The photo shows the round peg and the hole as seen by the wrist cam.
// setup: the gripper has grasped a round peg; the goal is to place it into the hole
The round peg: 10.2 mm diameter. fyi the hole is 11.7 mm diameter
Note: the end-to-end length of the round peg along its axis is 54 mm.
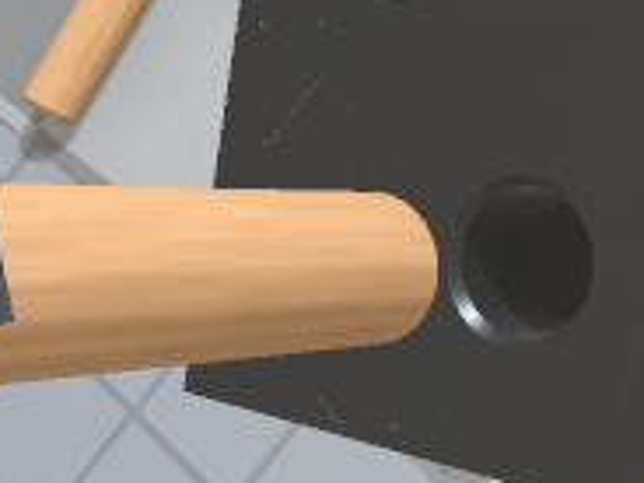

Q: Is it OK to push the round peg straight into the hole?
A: Yes. It's lined up and straight, so guide it straight in.

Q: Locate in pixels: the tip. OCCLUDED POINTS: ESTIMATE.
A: (382, 267)

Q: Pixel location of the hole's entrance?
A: (520, 262)

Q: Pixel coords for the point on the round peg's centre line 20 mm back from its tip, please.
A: (175, 276)

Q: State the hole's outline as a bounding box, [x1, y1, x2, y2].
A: [455, 186, 588, 339]

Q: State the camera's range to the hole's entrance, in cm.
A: 14.3 cm

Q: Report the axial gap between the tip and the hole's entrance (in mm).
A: 18

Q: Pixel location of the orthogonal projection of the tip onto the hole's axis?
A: (382, 268)

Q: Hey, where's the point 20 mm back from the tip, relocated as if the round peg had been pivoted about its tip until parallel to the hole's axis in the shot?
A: (174, 275)

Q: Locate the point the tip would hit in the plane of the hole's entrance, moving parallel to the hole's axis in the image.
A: (520, 262)
